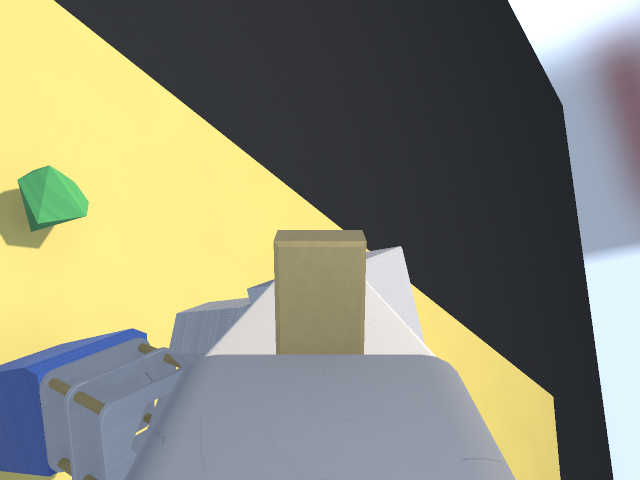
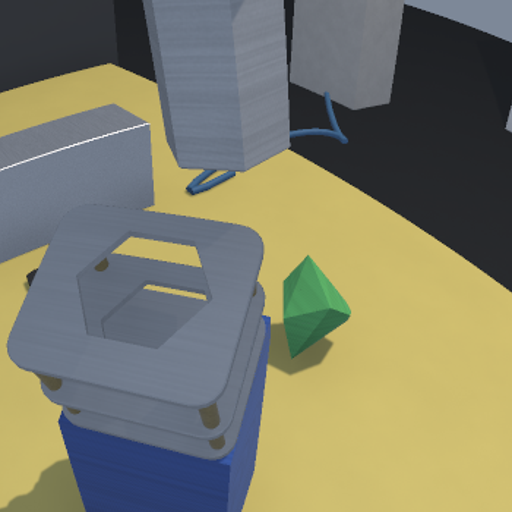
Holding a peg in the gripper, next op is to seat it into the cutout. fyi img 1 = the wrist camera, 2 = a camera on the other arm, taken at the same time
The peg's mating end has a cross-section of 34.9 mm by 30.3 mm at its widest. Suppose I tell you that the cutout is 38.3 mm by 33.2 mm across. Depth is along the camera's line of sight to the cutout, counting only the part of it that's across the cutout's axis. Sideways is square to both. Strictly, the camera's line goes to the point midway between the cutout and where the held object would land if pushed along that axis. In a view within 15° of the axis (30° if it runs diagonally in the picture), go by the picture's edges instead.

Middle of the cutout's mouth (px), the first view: (166, 427)
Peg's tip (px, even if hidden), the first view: (199, 339)
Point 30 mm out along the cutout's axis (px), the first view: (211, 451)
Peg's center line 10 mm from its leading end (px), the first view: (212, 339)
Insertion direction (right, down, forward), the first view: [-0.82, -0.13, 0.56]
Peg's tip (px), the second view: (226, 146)
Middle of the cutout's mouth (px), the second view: (141, 286)
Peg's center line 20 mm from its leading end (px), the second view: (220, 79)
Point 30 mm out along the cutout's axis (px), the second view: (115, 215)
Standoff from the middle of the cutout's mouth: 11 mm
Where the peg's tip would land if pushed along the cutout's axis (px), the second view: (229, 173)
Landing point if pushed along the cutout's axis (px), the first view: (183, 333)

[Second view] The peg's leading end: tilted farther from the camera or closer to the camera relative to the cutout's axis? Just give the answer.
Closer

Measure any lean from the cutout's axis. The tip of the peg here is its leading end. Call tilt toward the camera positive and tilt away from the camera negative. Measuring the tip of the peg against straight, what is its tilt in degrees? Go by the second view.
+18°

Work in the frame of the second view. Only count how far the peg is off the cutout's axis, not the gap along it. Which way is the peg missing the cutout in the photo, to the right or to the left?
It's missing it to the right.

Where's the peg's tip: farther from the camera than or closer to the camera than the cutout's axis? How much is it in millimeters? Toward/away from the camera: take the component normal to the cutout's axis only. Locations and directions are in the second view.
33 mm farther

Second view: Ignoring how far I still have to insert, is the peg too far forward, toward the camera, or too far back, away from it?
It's too far back.

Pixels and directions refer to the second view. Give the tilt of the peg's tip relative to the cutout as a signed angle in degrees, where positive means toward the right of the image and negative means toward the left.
-3°

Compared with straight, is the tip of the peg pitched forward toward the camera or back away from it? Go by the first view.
The tip is pitched back away from the camera.

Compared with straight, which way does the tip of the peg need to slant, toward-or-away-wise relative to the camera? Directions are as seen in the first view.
Toward the camera
